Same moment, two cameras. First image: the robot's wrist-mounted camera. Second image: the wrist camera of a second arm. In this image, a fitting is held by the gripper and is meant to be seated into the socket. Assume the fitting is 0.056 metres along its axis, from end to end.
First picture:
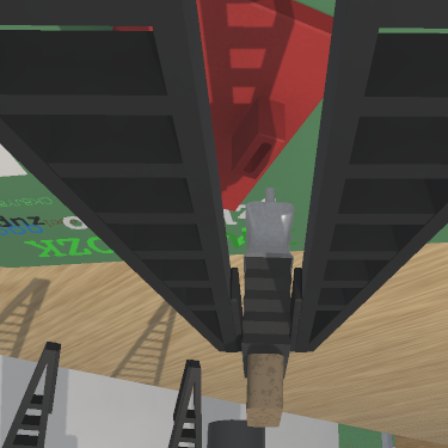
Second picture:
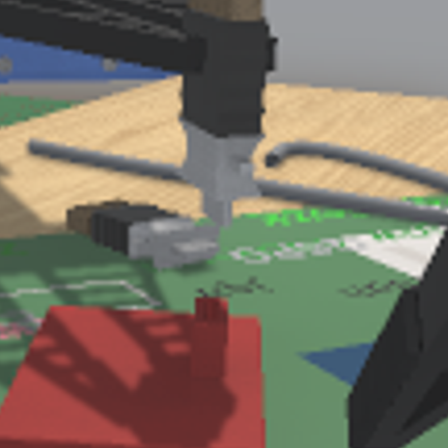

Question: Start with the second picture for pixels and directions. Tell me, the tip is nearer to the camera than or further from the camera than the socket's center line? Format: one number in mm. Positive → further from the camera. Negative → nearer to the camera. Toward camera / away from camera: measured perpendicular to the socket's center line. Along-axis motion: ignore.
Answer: 8
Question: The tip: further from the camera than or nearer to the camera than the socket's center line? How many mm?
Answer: 8 mm further
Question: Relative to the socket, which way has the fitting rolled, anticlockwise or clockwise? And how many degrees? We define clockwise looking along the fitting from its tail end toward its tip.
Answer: 24 deg anticlockwise
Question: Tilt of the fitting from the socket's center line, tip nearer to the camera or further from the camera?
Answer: further
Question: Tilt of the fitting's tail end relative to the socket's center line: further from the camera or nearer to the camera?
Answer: nearer
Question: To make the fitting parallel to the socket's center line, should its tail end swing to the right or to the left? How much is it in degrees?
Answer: 1 deg right
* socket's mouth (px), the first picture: (257, 158)
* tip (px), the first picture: (269, 201)
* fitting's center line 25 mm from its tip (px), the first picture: (267, 292)
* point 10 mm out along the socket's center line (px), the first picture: (257, 189)
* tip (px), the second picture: (215, 219)
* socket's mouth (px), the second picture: (211, 310)
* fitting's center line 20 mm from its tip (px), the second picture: (219, 129)
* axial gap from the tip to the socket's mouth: 19 mm
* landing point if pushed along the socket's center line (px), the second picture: (211, 298)
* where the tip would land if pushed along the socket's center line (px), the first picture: (269, 140)
